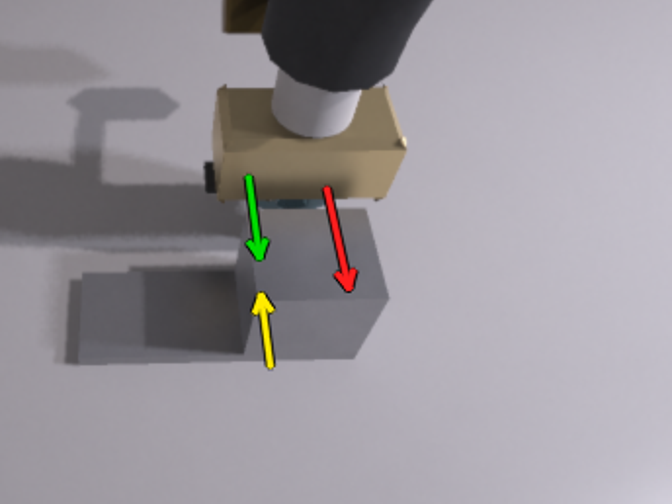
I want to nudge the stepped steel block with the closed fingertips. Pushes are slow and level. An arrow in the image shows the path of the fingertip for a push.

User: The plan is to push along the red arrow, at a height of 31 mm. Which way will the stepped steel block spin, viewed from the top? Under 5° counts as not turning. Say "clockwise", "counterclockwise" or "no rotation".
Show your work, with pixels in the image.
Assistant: The push goes from [326, 189] to [348, 288].
In the image, it goes mostly down.
The center of mass is at [278, 291].
The push's line passes right of the center of mass.
Pushing down, right of the center of mass, turns it clockwise.
Answer: clockwise
